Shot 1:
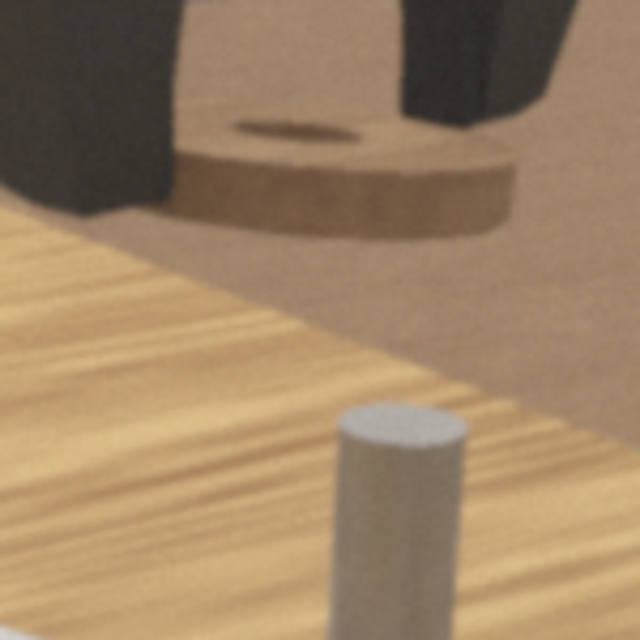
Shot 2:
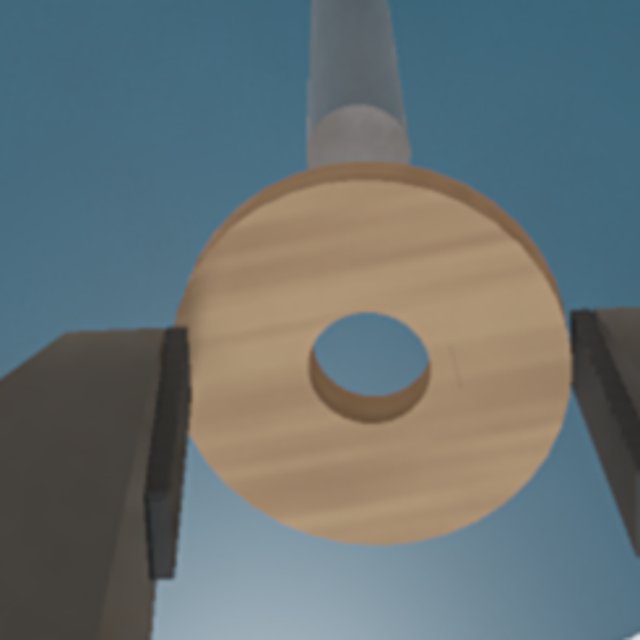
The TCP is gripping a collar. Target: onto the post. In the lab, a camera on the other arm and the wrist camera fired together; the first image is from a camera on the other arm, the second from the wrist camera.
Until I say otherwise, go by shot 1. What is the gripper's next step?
Swing the collar's back end 3 deg to the left and 4 deg nearer to the camera, pivoting on its leading end. Shift the collar 0.0075 m to the right and 0.0058 m nearer to the camera. Then push it straight on.
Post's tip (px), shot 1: [402, 423]
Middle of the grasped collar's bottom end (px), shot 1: [292, 196]
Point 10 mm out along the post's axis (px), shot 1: [412, 264]
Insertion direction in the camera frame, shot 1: [-0.04, 0.96, 0.29]
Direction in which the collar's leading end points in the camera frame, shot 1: [-0.09, 0.97, 0.23]
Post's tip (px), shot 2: [358, 154]
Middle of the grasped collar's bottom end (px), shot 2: [372, 342]
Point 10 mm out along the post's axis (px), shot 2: [361, 202]
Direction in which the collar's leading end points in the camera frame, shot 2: [0.08, -0.27, 0.96]
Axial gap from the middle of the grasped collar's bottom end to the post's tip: 0.0124 m
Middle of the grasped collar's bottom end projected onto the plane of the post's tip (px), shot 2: [367, 271]
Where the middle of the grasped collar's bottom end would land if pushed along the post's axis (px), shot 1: [283, 388]
